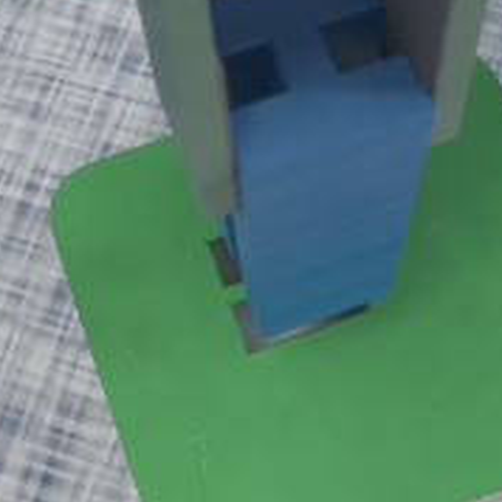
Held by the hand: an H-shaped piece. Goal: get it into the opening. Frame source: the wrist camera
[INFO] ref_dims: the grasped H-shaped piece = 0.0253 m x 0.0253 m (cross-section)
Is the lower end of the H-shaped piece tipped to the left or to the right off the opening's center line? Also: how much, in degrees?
0°
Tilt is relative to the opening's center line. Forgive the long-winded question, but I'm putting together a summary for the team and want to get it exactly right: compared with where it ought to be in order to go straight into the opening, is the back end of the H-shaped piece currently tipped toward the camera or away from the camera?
Toward
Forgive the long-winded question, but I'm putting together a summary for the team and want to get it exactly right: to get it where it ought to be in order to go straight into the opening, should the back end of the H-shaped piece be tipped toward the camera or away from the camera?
Away
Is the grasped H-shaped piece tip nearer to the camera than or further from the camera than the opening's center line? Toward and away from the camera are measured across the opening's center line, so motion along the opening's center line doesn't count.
Nearer
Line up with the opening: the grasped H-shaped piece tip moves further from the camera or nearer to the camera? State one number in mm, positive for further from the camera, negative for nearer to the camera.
12.0
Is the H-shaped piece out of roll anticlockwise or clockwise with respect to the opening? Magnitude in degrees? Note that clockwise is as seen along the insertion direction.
0°
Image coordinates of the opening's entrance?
[286, 273]
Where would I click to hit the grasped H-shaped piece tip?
[302, 257]
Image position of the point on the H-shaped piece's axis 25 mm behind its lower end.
[302, 214]
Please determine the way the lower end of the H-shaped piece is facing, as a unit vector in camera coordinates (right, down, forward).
[0.02, 0.20, 0.98]
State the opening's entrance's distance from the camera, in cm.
28.3 cm
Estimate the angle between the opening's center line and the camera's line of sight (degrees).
19
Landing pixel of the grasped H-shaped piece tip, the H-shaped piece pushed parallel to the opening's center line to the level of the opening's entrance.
[303, 324]
